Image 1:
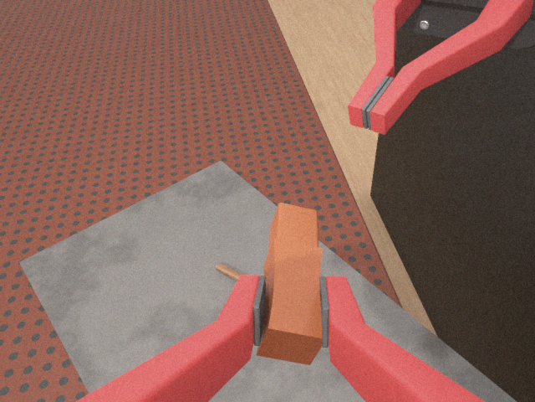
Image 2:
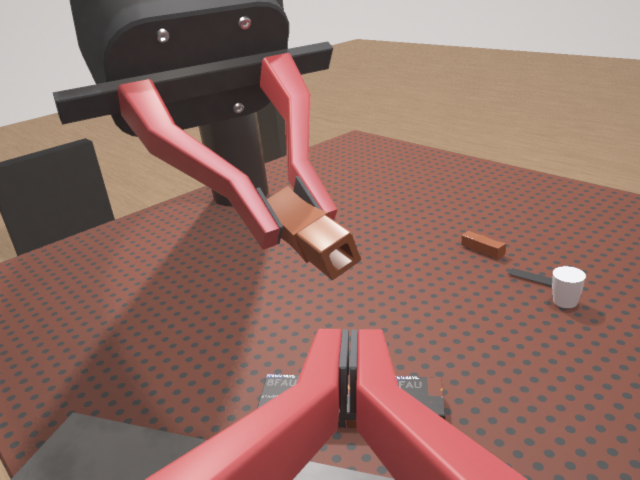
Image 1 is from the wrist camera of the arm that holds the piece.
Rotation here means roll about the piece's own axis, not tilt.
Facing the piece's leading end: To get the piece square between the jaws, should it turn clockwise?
yes
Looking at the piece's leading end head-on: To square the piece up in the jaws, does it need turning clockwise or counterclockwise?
clockwise
